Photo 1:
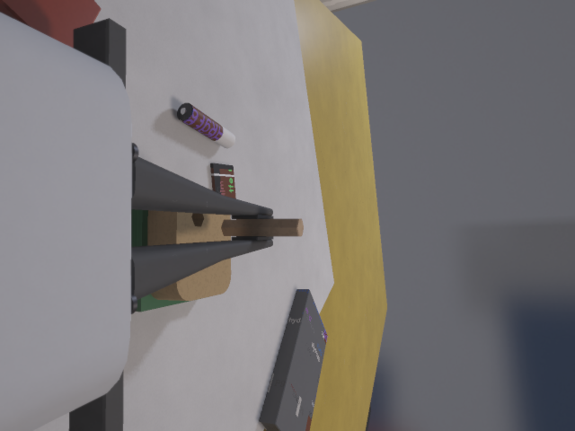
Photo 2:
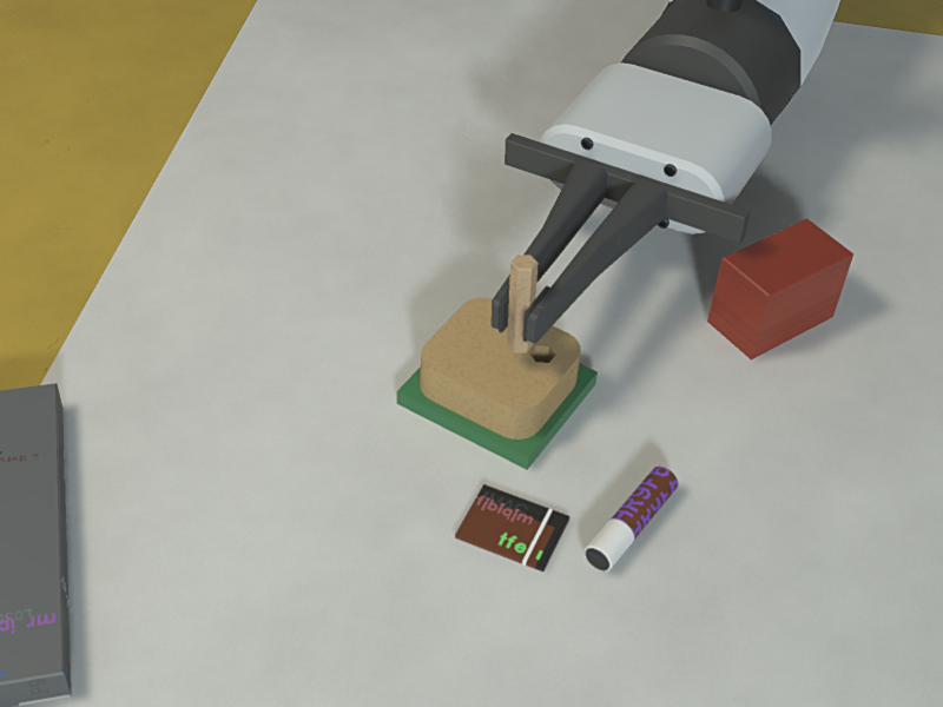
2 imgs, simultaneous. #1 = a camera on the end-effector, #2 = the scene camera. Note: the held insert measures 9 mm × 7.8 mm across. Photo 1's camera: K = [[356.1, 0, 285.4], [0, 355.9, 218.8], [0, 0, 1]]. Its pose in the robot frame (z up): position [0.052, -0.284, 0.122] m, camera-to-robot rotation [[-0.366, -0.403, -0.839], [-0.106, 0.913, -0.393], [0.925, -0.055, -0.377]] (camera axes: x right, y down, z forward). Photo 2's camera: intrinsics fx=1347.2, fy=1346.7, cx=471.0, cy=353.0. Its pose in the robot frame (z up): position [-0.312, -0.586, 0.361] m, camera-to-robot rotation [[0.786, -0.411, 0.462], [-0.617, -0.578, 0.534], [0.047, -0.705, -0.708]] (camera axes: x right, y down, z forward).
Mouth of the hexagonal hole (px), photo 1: (198, 217)
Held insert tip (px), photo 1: (225, 227)
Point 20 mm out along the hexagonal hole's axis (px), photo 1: (235, 214)
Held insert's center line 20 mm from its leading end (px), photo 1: (263, 227)
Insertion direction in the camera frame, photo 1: [-0.92, 0.05, 0.38]
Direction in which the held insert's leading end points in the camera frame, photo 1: [-0.92, 0.01, 0.38]
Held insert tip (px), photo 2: (520, 345)
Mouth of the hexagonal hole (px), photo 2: (542, 354)
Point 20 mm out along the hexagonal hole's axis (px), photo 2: (547, 313)
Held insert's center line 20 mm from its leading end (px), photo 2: (522, 302)
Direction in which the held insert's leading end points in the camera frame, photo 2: [-0.01, 0.72, 0.69]
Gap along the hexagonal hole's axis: 9 mm
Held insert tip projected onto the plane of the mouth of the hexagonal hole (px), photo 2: (518, 364)
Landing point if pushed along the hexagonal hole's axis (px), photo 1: (209, 228)

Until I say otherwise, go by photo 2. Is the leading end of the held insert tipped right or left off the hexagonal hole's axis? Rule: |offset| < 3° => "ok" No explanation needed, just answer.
ok

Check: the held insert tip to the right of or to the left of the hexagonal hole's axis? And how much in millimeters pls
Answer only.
Left, 8 mm

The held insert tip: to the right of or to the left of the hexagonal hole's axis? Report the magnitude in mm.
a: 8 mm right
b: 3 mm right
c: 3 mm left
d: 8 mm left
d

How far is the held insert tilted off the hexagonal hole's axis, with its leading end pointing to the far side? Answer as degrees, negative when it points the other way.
-1

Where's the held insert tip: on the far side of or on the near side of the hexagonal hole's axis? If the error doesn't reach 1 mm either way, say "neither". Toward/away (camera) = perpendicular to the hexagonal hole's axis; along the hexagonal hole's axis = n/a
Near side

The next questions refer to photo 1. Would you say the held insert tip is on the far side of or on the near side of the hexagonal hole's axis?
Far side

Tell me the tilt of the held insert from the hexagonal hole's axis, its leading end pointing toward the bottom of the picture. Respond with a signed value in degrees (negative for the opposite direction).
-2

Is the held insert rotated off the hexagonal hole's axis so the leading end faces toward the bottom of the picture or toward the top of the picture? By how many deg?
Up, 2°
